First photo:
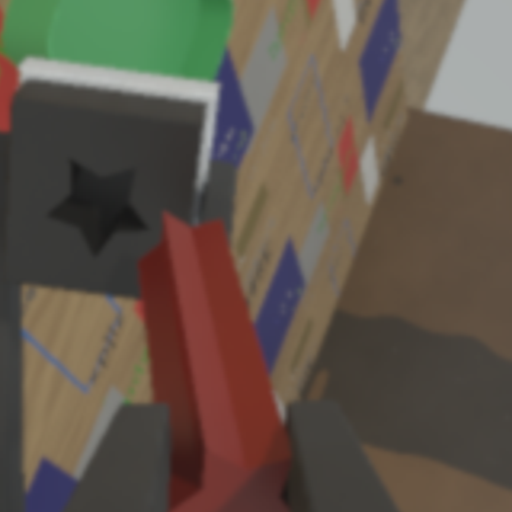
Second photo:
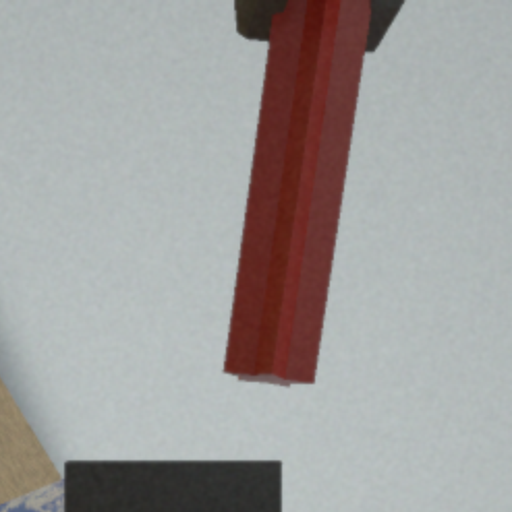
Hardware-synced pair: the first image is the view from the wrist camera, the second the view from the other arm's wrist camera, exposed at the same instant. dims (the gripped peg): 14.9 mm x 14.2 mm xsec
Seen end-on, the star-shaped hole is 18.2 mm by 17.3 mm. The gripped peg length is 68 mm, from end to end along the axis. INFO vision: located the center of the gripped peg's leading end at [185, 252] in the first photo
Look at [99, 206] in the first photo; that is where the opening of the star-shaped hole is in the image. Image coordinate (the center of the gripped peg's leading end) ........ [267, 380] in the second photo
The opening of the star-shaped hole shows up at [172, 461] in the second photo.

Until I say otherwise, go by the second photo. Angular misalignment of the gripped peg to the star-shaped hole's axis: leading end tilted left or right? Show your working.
Leading end at [267, 380]
50 mm back along its center line: [312, 64]
If it were straight, that would be at [269, 64]
The difference has a component of 43.2 px right
At about 6.36 px/mm, that's 43.2 / 6.36 = 6.8 mm
Its rear end leans asin(6.8 / 50) = 8° that way, so its leading end points left
=> Left

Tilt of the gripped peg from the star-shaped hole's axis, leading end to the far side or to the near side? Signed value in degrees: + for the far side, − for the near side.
0

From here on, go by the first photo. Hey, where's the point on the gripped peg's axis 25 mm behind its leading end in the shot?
[200, 322]

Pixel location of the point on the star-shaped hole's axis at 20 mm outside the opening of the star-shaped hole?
[83, 249]

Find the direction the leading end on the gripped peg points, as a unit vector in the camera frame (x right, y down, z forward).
[-0.08, -0.50, 0.86]

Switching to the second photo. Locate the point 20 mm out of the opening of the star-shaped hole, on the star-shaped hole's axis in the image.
[172, 341]

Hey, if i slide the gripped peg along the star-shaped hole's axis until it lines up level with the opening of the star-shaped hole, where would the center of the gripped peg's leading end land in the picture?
[266, 460]

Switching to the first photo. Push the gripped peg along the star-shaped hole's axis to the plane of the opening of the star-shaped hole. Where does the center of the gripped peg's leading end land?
[189, 224]

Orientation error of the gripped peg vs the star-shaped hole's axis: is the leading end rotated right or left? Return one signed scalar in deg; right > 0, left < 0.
-8

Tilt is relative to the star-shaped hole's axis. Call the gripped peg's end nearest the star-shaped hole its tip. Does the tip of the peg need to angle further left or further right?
Further right

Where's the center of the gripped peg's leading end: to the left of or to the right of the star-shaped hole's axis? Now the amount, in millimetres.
15.6 mm right

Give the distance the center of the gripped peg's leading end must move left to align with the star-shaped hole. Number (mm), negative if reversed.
15.6
